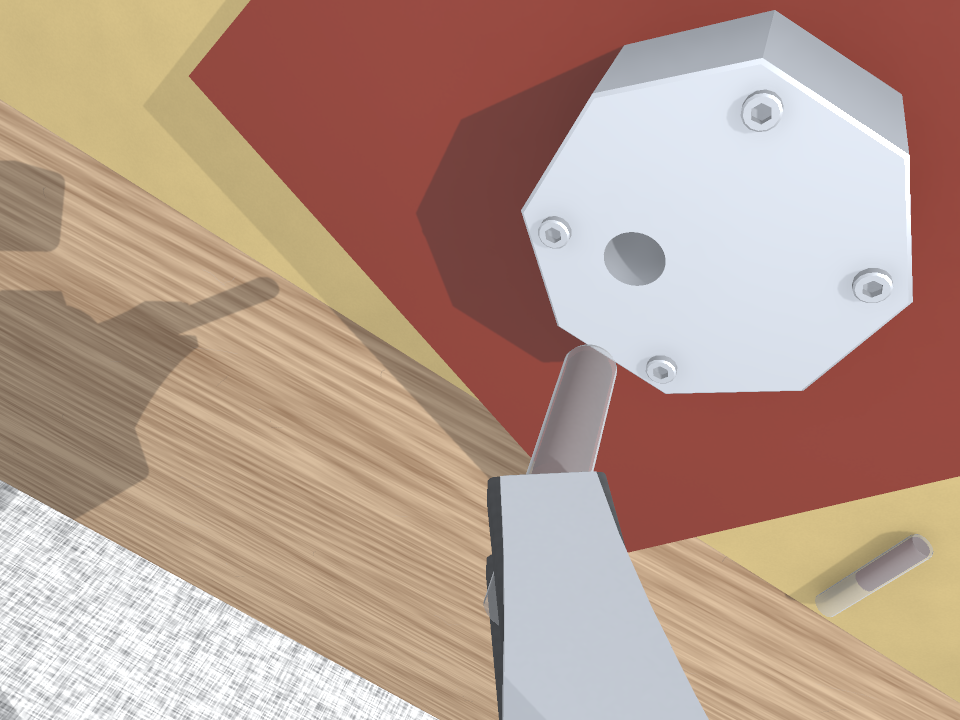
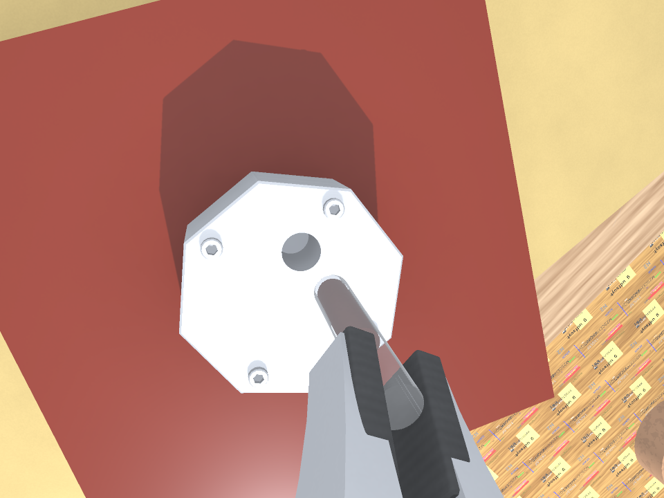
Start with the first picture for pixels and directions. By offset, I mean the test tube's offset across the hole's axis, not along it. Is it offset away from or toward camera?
Toward

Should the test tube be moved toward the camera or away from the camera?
away from the camera

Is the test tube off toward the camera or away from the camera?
toward the camera

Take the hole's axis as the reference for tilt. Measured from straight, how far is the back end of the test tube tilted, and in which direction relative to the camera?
3.8°, toward the camera

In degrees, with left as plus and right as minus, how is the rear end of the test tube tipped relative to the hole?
-3.4°
